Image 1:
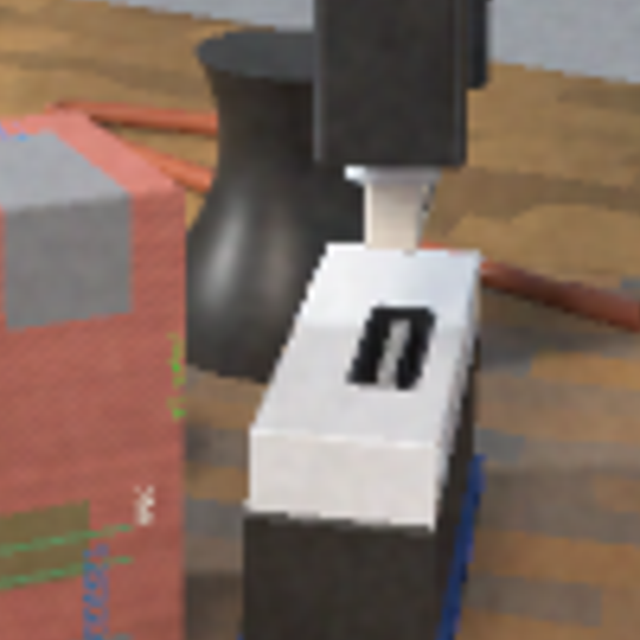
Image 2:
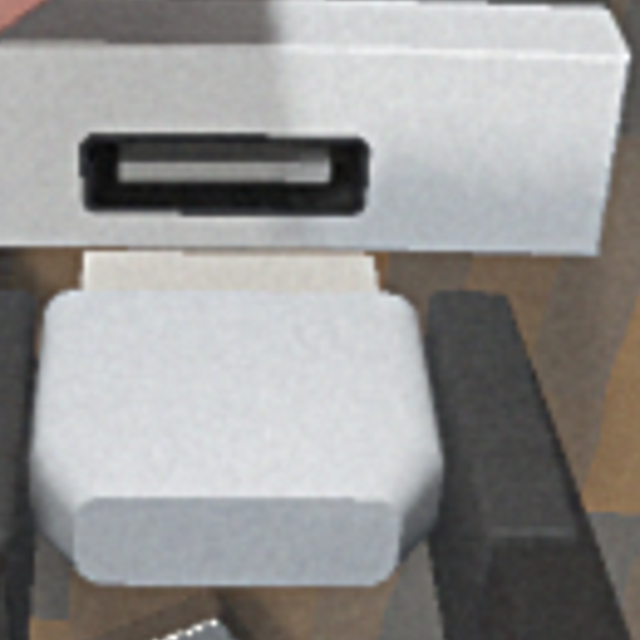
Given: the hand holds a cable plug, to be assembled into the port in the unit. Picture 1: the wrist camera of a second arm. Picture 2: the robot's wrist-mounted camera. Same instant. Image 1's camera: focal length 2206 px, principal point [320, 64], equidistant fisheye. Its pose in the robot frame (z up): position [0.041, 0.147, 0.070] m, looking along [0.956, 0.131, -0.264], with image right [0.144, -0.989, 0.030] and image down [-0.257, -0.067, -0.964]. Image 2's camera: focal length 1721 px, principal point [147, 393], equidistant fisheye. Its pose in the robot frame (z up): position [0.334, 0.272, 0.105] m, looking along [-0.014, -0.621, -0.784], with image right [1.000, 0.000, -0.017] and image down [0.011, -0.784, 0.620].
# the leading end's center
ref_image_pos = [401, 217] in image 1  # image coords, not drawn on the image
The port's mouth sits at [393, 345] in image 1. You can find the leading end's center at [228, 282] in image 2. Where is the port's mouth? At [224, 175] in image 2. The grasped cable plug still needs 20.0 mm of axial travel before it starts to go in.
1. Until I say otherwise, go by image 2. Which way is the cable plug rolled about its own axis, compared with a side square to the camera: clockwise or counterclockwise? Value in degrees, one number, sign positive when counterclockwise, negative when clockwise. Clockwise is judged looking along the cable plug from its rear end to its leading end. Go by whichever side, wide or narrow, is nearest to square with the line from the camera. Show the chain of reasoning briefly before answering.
Across its leading end, its midline runs from [84, 281] to [371, 284]
Square to the camera, that would run from [85, 288] to [371, 277]
So it's rolled about 3° clockwise
So: -3
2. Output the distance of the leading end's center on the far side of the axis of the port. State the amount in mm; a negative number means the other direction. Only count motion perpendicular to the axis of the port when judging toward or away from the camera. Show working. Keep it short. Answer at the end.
Image 2: leading end at [228, 282], port at [224, 175]
Image 1: leading end at [401, 217], port at [393, 345]
Let g be the gap along the axis, d the offset away from image 2's camera, and s the offset to the right in image 2
s ≈ -0.1 mm
In image 2 it looks 10.6 mm out along the axis: 0.52 g + 0.86 d = 10.6
In image 1 it looks 18.4 mm out along the axis: 0.92 g - 0.02 d + 0.38 s = 18.4
Solving: g = 20.0 mm, d = 0.2 mm
So: +0.2
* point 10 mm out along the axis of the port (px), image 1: [396, 282]
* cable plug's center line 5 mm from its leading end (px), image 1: [402, 184]
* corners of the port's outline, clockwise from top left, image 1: [377, 307], [430, 311], [410, 386], [353, 381]
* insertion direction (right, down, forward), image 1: [-0.03, 0.96, 0.26]
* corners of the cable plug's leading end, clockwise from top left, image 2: [83, 250], [373, 253], [368, 315], [85, 311]
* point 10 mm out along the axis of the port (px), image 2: [226, 225]
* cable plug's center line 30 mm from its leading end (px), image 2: [235, 482]
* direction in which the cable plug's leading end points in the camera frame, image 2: [0.02, -0.61, 0.79]
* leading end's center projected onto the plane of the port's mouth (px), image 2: [224, 177]
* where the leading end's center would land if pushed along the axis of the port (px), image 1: [395, 345]
